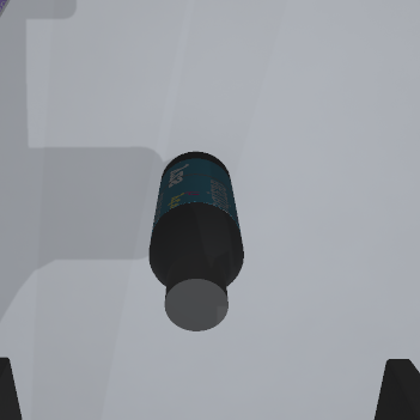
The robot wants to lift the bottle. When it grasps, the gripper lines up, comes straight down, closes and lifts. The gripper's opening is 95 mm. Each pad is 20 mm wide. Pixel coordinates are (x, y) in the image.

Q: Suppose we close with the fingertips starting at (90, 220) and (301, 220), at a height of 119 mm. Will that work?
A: No.
